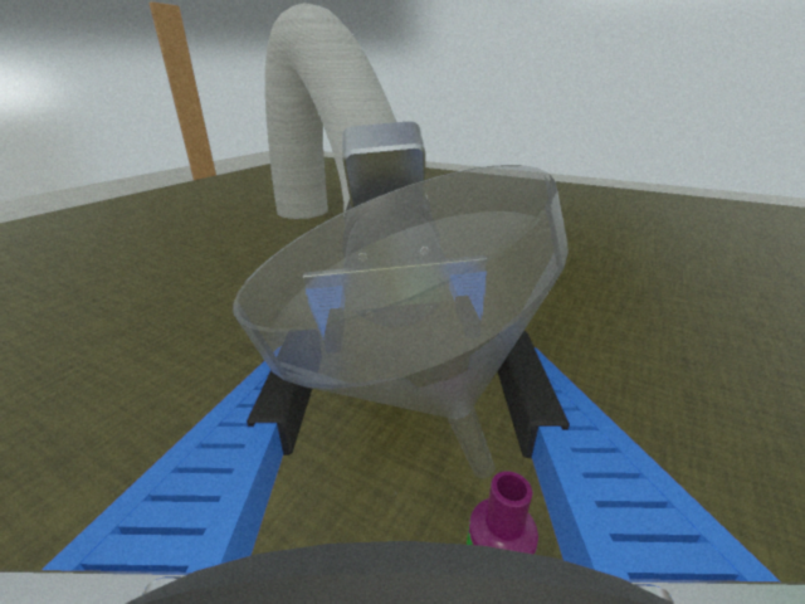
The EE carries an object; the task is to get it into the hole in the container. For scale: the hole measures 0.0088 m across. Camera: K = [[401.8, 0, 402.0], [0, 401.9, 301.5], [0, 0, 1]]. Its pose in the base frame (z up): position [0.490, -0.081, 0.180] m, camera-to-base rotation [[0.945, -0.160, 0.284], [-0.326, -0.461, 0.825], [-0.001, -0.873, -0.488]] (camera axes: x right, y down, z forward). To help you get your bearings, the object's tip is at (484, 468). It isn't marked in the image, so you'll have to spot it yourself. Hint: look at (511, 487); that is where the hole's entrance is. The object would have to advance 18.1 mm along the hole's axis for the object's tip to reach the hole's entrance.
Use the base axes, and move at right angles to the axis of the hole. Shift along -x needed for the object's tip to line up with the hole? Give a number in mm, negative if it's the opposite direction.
-13.3
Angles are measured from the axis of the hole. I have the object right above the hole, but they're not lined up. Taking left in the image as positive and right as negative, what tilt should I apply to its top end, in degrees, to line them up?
-20°
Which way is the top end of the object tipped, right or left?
It's tipped left.
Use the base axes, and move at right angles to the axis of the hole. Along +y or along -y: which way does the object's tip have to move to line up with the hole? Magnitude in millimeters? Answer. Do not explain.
3.7 mm +y
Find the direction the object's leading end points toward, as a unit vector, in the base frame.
[0.33, -0.12, -0.94]
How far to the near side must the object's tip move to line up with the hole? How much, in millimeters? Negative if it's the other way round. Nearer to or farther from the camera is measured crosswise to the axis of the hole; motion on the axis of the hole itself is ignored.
-11.2
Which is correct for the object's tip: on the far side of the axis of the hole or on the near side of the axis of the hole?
Near side
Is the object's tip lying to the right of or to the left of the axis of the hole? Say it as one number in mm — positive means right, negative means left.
-8.0
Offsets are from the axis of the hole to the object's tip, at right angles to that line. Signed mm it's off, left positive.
8.0 mm
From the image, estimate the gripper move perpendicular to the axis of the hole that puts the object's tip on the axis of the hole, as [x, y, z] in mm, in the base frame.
[13.3, 3.7, 0.0]
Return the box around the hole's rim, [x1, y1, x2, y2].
[496, 474, 527, 501]
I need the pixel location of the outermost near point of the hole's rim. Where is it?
(509, 500)
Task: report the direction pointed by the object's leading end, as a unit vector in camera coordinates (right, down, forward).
[0.35, 0.82, 0.45]
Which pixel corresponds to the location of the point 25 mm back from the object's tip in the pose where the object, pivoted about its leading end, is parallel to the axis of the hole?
(494, 394)
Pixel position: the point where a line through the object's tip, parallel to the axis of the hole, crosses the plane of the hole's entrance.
(477, 512)
